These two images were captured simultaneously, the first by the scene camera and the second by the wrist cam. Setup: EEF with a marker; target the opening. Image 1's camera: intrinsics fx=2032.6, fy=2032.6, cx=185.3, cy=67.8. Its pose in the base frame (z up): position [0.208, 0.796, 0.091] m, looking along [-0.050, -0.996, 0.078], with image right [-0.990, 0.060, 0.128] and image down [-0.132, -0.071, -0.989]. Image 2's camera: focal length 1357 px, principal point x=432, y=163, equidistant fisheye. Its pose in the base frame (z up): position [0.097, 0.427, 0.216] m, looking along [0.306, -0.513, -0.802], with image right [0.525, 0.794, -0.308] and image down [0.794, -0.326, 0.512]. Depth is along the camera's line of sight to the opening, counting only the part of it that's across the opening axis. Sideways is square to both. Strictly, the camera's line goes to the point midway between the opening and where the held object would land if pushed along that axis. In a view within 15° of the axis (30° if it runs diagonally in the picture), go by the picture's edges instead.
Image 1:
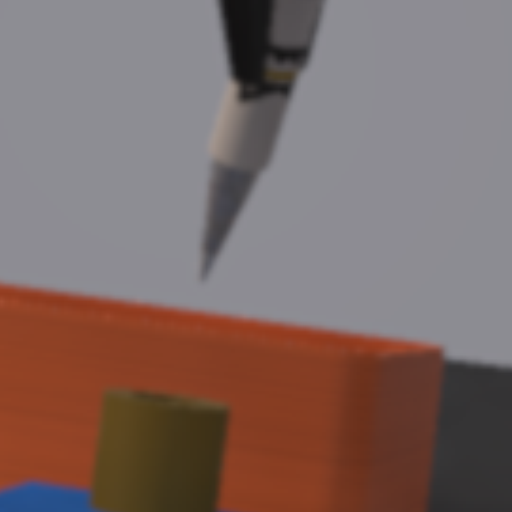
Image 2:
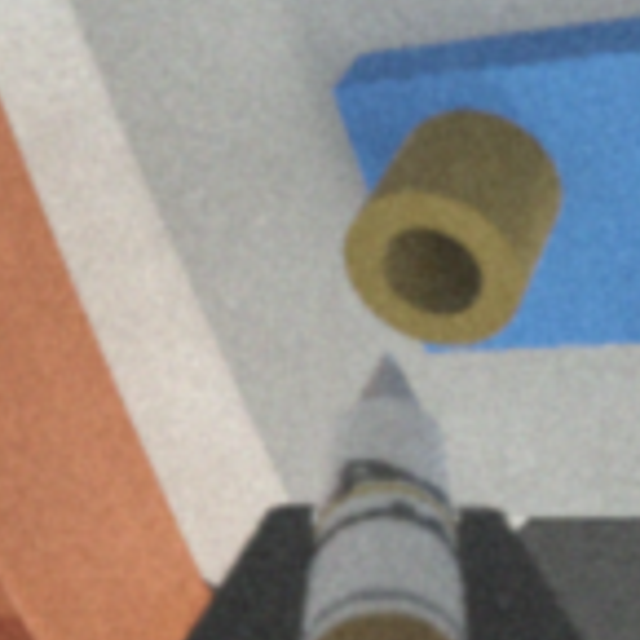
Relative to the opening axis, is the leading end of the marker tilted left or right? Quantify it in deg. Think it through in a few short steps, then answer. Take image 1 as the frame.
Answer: Leading end at x=200, y=280
50 mm back along its center line: x=258, y=93
If it were straight, that would be at x=227, y=71
The difference has a component of 32.5 px right
At about 4.31 px/mm, that's 32.5 / 4.31 = 7.5 mm
Its tail end leans asin(7.5 / 50) = 9° that way, so its leading end points left
Answer: Left, 9°
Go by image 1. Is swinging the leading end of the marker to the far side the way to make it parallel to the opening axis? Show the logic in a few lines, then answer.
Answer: If it were straight, the marker would be seen about 89° from end-on
It's seen about 62° from end-on
Its tail end leans 89 - 62 = 27° to the near side, so its leading end points to the far side
Answer: No
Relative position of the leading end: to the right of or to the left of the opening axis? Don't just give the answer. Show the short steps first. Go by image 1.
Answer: Leading end at x=200, y=280, opening at x=167, y=398
Gap along the axis ≈ 28.8 mm
Pushed straight in, it lands at x=185, y=403
Its miss has a component of 18.5 px right
Scale that way ≈ 4.24 px/mm
Offset = 18.5 / 4.24 = 4.4 mm
Answer: Right
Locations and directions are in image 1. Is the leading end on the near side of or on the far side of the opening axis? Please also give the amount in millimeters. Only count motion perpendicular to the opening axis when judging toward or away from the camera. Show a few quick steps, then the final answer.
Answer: Image 1: leading end at x=200, y=280, opening at x=167, y=398
Image 2: leading end at x=388, y=355, opening at x=431, y=272
Let g be the gap along the axis, d the offset away from image 1's camera, and s the offset to the right in image 1
s ≈ 4.4 mm
In image 1 it looks 28.2 mm out along the axis: 1.0 g + 0.08 d = 28.2
In image 2 it looks 0.2 mm across the axis (right is positive): -0.62 d - 0.79 s = 0.2
Solving: g = 28.7 mm, d = -5.9 mm
Answer: Near side, 5.9 mm
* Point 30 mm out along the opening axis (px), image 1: x=183, y=272
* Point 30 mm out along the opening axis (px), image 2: x=367, y=391
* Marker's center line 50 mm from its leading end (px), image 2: x=385, y=515
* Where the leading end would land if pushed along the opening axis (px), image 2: x=448, y=242
